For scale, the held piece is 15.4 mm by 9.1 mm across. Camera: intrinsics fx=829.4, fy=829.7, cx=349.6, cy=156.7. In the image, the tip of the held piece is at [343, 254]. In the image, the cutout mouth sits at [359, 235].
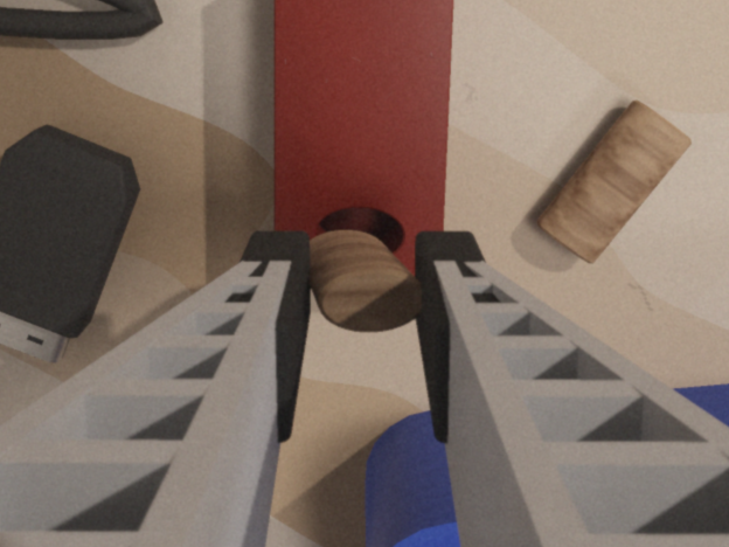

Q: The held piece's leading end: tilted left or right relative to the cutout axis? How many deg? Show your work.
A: Leading end at [343, 254]
30 mm back along its center line: [370, 296]
If it were straight, that would be at [338, 321]
The difference has a component of 30.8 px right
At about 7.07 px/mm, that's 30.8 / 7.07 = 4.4 mm
Its tail end leans asin(4.4 / 30) = 8° that way, so its leading end points left
=> 8° left

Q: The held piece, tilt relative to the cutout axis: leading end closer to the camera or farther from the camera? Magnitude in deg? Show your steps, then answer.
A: Leading end at [343, 254]
30 mm back along its center line: [370, 296]
If it were straight, that would be at [338, 321]
The difference has a component of 25.4 px closer to the camera
At about 6.68 px/mm, that's 25.4 / 6.68 = 3.8 mm
Its tail end leans asin(3.8 / 30) = 7° that way, so its leading end points farther from the camera
=> 7° farther

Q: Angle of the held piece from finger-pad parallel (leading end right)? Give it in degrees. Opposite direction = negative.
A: -9

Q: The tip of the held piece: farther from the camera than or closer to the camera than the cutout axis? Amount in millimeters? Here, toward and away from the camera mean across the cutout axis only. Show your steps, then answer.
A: Leading end at [343, 254], cutout at [359, 235]
Gap along the axis ≈ 15.7 mm
Pushed straight in, it lands at [344, 229]
Its miss has a component of 5.1 px closer to the camera
Scale that way ≈ 4.92 px/mm
Offset = 5.1 / 4.92 = 1.0 mm
=> 1.0 mm closer

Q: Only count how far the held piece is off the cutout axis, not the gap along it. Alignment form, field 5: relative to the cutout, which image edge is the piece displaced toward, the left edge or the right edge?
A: Left edge

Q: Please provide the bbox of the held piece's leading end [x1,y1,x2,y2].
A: [303, 233, 381, 276]

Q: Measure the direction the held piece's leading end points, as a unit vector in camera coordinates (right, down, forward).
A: [-0.14, -0.08, 0.99]

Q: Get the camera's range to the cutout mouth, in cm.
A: 16.3 cm

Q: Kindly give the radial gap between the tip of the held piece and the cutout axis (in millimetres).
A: 3.1
